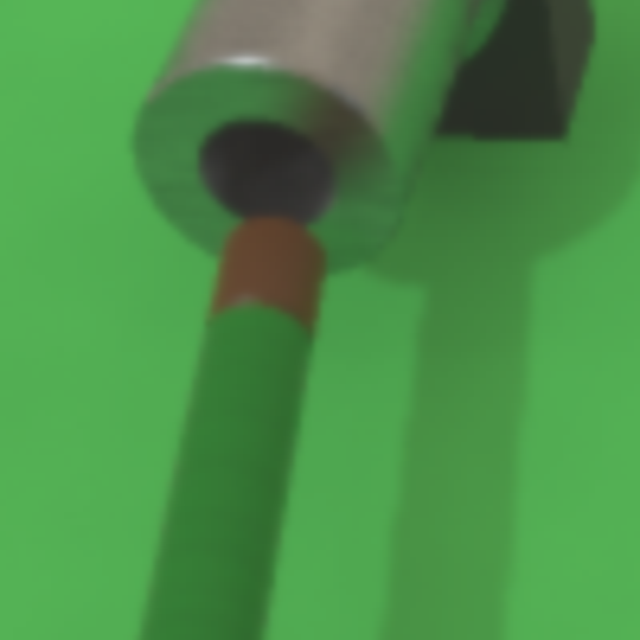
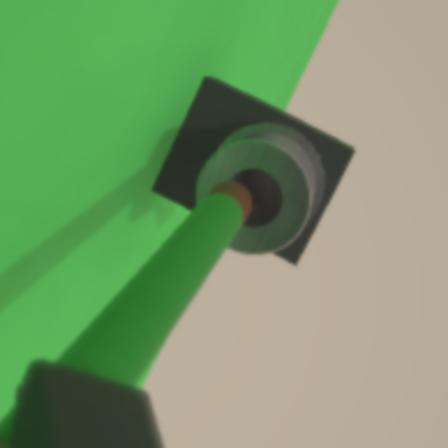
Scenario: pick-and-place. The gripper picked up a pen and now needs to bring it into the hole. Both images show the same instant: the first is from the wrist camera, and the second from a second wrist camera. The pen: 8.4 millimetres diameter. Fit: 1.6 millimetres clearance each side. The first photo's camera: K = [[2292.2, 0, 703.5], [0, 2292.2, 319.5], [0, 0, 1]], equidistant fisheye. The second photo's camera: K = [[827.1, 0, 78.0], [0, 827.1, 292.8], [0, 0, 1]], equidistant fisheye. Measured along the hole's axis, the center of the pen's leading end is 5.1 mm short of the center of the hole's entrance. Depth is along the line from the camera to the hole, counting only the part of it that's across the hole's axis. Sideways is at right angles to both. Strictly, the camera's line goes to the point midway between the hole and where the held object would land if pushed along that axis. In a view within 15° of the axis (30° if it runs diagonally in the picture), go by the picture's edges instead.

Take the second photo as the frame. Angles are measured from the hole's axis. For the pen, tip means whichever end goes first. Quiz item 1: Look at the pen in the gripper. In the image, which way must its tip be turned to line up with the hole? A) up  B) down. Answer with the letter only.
B
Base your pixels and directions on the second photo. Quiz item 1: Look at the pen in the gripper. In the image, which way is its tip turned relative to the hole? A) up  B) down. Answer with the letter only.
A
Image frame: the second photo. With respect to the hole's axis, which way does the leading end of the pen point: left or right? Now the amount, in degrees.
3° right
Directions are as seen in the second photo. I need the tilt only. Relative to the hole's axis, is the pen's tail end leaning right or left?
left
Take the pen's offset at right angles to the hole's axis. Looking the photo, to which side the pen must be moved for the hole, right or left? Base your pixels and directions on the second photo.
Right
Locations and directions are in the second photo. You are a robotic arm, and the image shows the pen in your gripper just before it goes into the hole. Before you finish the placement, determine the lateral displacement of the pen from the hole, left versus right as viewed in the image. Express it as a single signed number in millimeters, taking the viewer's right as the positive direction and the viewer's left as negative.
-3.7 mm
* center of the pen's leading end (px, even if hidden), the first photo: [276, 249]
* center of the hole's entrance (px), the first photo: [266, 175]
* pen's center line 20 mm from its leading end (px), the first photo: [240, 433]
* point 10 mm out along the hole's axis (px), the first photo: [231, 258]
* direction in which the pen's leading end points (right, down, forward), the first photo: [0.00, -0.68, 0.73]
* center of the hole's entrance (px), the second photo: [253, 198]
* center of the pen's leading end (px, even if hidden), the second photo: [231, 201]
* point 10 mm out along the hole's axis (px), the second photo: [247, 204]
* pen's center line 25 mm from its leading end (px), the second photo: [201, 239]
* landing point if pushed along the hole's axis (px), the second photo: [234, 197]
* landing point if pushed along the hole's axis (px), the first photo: [293, 207]
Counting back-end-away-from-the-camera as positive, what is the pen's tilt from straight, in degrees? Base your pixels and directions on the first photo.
-3 degrees
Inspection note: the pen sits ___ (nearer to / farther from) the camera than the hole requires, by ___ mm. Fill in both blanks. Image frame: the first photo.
Farther from, 2.2 mm
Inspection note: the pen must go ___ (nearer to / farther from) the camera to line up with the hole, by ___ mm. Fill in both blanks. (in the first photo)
Nearer to, 2.2 mm
